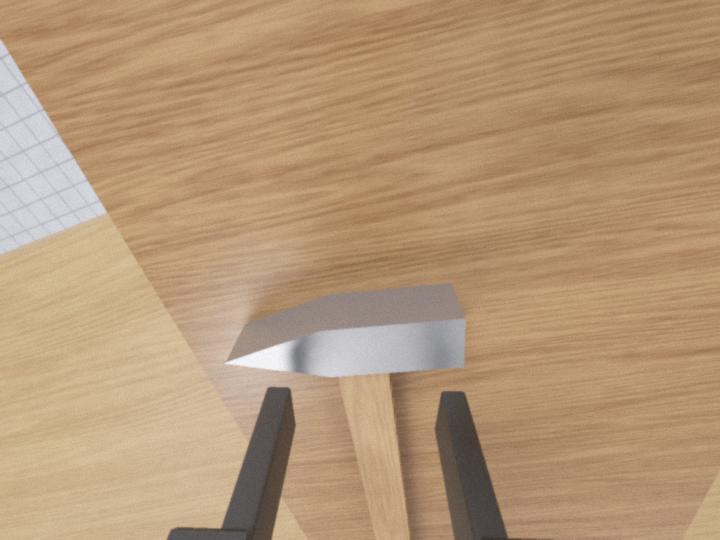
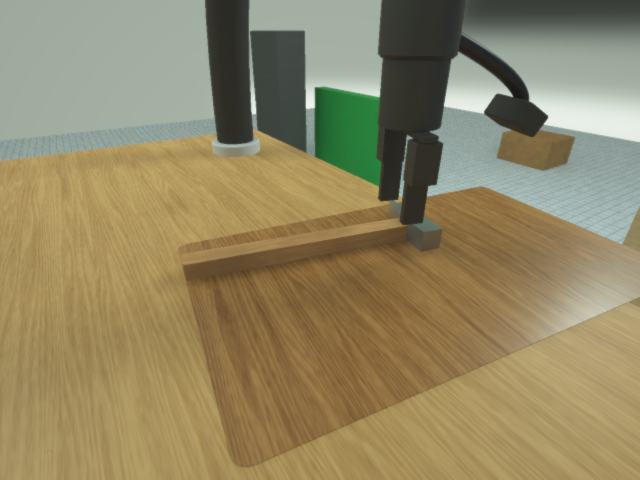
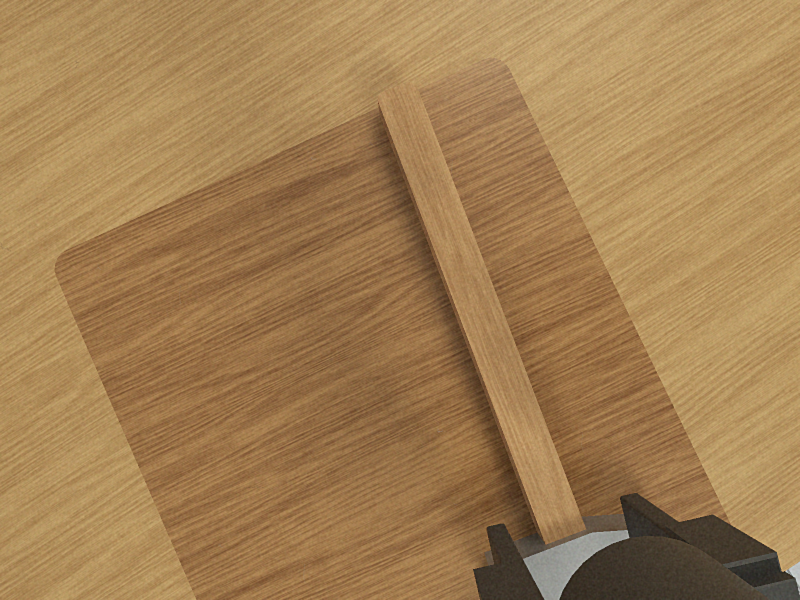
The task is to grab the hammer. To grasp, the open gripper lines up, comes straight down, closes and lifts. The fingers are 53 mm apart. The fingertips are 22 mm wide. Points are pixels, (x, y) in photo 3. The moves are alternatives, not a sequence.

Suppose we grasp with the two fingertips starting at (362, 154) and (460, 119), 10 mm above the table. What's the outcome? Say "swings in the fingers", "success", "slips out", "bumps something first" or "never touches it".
swings in the fingers

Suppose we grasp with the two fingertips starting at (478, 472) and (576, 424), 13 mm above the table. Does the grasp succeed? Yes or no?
Yes

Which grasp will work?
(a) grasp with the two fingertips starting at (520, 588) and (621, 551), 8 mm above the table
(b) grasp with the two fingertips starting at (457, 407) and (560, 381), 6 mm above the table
(b)
